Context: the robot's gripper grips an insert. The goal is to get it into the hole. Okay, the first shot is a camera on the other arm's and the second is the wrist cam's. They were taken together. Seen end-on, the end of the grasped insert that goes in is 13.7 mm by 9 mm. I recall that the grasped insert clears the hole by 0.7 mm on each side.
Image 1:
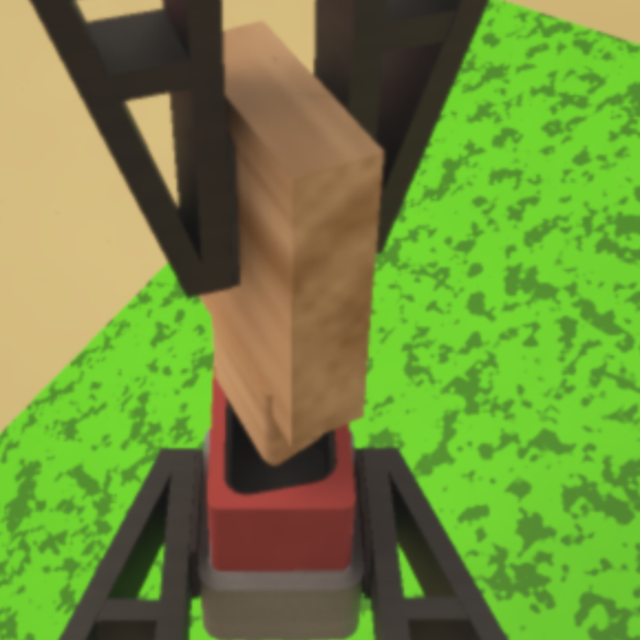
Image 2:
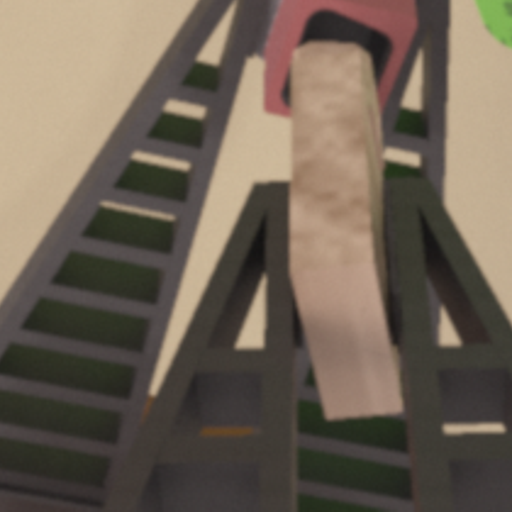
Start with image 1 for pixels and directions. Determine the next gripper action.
Roll the insert 25° clockwise, as seen from its tail end. Then slide it straight in.

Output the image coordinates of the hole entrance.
[280, 430]

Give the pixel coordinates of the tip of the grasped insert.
[277, 420]

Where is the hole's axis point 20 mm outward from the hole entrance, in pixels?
[280, 295]

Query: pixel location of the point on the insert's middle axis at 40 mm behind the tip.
[276, 109]

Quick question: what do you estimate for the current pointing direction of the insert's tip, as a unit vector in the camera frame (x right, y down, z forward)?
[0.01, 0.75, 0.66]

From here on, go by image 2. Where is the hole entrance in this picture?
[338, 66]

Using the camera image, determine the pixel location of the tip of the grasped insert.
[337, 71]

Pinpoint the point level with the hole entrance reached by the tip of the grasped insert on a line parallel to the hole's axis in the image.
[336, 65]

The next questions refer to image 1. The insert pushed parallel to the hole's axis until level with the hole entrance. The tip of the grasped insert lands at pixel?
[277, 428]

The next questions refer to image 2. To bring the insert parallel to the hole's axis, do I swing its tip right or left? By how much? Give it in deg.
0°

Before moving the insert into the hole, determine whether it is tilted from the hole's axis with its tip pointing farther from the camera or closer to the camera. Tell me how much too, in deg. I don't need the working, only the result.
0°
